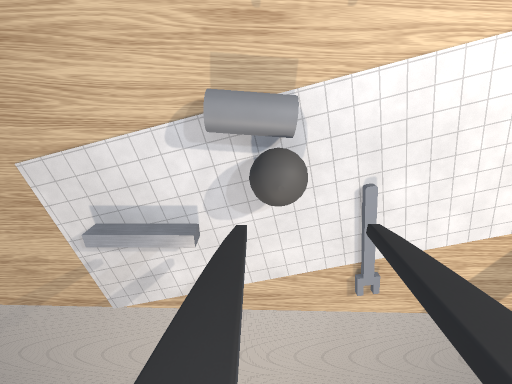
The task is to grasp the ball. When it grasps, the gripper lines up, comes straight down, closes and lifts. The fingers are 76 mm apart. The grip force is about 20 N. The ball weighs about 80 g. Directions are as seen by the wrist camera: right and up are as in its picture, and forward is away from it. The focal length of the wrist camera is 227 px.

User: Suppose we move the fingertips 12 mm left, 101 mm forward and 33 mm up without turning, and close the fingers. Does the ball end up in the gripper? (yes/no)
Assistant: yes

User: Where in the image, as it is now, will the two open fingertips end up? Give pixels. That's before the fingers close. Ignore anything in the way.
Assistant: [239, 183] and [309, 183]
